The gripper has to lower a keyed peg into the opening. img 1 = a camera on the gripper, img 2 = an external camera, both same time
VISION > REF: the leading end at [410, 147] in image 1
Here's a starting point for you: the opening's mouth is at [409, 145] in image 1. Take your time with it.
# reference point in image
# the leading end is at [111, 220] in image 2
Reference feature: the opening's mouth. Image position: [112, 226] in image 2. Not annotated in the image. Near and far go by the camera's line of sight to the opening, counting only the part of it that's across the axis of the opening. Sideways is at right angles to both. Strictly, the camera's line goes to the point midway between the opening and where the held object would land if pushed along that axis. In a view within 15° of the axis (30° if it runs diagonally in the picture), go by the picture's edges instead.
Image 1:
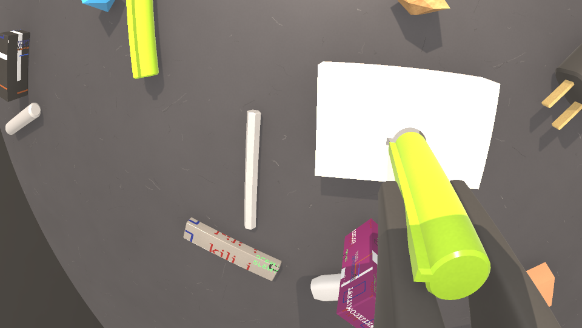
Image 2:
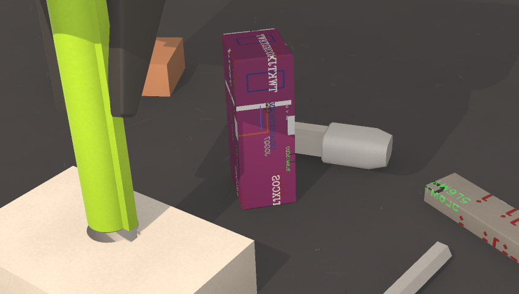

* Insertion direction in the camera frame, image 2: [0.03, 0.87, 0.50]

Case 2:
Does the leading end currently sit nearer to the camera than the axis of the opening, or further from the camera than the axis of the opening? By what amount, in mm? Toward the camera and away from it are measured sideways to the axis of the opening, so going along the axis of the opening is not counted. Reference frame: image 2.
Further, 0.2 mm
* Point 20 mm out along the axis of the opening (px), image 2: [102, 168]
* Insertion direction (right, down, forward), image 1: [0.21, -0.39, 0.90]
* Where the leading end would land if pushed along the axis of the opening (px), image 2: [112, 226]
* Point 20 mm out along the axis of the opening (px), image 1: [418, 165]
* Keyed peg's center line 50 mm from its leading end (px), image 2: [85, 60]
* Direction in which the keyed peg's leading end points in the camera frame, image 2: [0.03, 0.86, 0.50]
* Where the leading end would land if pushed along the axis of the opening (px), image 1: [409, 145]
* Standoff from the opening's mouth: 2.3 mm
